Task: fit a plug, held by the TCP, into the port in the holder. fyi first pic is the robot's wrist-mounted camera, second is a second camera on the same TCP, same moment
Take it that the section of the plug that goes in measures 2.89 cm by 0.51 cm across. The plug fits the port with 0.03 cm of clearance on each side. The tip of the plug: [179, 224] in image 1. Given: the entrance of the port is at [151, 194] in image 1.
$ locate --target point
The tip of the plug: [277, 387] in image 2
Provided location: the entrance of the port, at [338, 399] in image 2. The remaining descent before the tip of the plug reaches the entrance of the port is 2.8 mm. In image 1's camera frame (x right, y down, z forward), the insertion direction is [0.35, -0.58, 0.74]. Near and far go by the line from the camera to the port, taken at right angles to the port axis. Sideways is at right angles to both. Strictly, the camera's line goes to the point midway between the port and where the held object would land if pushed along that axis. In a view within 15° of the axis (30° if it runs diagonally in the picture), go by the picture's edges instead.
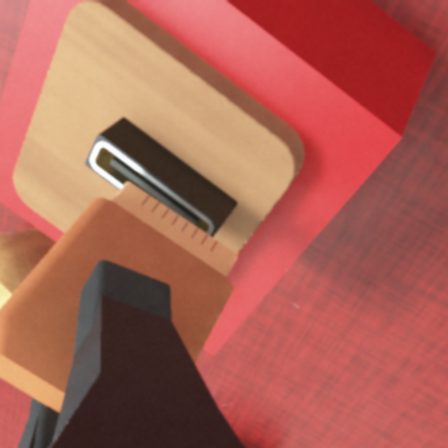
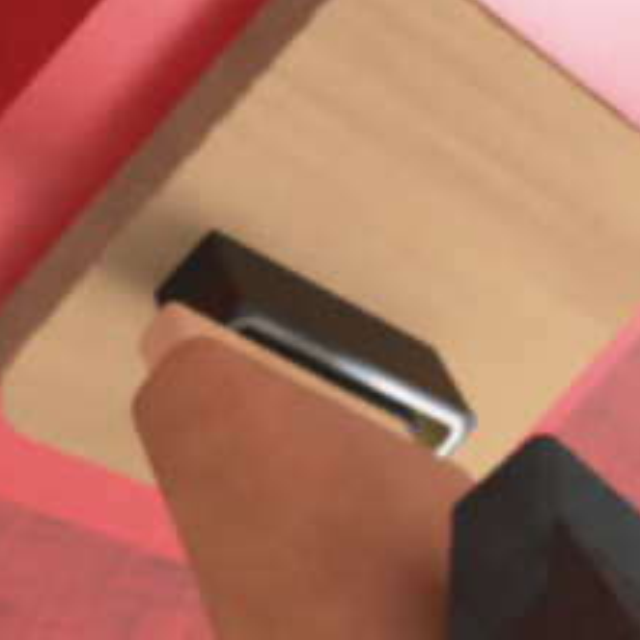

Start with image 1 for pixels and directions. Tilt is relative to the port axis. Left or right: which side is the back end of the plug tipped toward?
Right
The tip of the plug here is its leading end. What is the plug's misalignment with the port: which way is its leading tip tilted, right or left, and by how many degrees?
Left, 5 degrees
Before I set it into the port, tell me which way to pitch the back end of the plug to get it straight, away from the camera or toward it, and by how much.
Toward the camera by 7°
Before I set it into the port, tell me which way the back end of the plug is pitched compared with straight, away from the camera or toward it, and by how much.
Away from the camera by 7°
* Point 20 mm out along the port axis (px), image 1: [107, 237]
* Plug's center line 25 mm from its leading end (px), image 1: [128, 300]
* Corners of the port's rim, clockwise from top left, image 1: [101, 144], [211, 225], [199, 242], [92, 163]
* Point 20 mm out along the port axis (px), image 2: [413, 561]
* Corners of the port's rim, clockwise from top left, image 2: [243, 321], [458, 428], [422, 468], [202, 367]
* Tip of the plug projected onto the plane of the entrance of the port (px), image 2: [269, 366]
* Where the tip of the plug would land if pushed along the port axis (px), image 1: [184, 218]
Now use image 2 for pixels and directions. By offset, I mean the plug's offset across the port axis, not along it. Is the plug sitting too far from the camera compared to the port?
No
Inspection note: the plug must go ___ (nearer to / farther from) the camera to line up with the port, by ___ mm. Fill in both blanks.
Farther from, 8 mm
